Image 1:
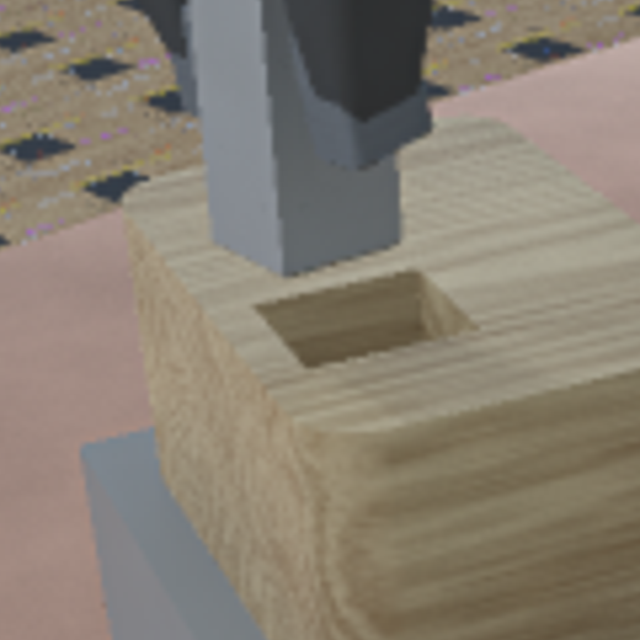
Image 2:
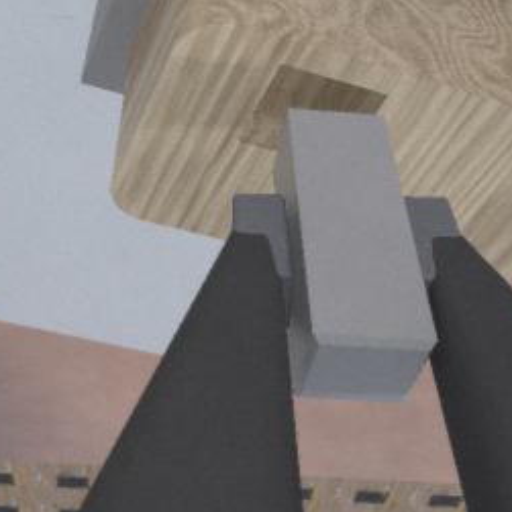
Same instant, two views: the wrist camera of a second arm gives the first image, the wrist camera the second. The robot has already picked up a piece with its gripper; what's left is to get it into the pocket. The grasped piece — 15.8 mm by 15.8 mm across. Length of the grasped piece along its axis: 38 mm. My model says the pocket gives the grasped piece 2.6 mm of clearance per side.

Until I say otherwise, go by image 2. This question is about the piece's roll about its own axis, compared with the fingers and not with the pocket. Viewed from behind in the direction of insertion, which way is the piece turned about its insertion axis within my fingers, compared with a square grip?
Clockwise
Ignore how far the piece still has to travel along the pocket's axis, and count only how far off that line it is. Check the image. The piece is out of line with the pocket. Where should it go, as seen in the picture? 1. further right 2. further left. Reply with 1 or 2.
2
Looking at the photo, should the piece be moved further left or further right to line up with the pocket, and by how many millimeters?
Further left, 2.1 mm
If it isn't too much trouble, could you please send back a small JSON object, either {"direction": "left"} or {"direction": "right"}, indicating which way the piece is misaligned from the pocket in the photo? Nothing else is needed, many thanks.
{"direction": "right"}
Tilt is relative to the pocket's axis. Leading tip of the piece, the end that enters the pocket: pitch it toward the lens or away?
Away
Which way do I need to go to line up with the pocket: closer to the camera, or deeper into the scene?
Deeper into the scene.
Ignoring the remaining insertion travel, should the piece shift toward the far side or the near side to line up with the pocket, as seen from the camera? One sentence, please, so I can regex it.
It should shift toward the far side.
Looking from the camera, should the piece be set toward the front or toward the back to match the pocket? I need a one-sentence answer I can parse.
It should be set toward the back.
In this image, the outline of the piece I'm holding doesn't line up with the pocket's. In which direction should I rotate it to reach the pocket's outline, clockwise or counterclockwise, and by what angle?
Clockwise, 14°.
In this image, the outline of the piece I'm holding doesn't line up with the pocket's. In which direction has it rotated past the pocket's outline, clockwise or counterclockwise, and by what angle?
Counterclockwise, 14°.
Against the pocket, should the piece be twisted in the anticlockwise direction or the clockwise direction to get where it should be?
clockwise
